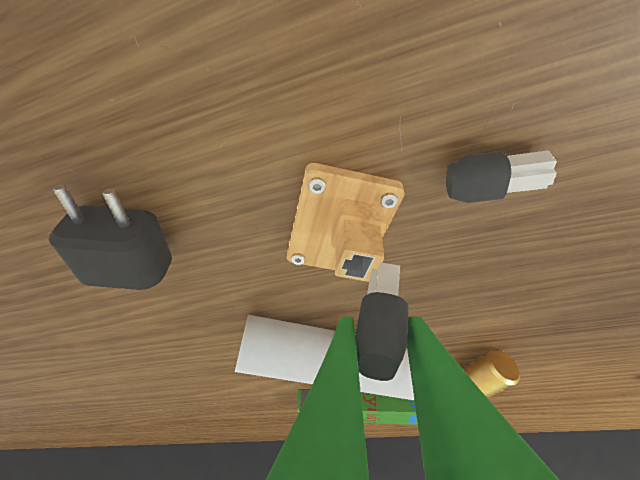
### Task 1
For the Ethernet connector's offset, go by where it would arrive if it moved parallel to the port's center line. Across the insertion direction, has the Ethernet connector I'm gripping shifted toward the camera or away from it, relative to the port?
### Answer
It has shifted toward the camera.
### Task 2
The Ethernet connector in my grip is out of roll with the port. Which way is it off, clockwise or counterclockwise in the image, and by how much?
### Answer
Counterclockwise, by 12°.
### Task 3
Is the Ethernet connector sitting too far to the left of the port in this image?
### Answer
No
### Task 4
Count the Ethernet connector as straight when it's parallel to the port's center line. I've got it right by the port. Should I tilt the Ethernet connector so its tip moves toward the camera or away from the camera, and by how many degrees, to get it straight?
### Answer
Tip toward the camera, 8°
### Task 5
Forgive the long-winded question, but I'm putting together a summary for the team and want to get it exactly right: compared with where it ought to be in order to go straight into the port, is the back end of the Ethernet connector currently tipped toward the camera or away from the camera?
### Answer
Toward
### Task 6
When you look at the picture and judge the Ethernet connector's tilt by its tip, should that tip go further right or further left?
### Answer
The tip should go further left.
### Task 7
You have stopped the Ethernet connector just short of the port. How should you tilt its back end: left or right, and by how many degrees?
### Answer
Right, 9°
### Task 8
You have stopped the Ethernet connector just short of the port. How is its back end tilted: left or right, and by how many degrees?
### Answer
Left, 9°
